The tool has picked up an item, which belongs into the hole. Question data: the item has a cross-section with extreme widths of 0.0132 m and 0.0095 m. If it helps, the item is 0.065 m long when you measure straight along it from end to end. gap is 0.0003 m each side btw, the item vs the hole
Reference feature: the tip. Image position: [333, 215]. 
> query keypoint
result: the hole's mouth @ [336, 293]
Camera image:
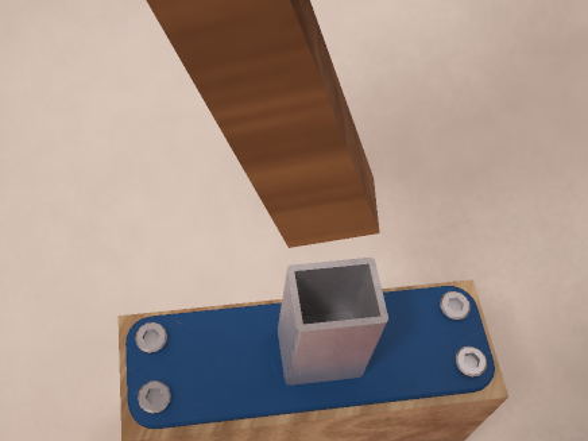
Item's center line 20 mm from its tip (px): [295, 134]
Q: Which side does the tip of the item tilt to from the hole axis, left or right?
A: Right
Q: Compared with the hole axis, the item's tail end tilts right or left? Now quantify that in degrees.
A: 20° left
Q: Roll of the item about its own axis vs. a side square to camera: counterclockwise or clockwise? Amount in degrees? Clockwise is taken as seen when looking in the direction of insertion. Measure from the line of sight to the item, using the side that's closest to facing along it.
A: 17° clockwise
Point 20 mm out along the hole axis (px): [352, 241]
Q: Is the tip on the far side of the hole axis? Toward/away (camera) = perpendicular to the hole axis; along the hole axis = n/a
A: No
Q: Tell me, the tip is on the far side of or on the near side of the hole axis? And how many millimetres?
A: 2.2 mm to the near side
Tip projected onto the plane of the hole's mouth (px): [313, 298]
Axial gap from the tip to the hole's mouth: 30.0 mm
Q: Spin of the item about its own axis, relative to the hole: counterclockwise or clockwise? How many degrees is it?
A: 7° clockwise
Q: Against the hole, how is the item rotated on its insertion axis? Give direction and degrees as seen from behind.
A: Clockwise 7°
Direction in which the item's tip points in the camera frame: [0.32, 0.58, 0.75]
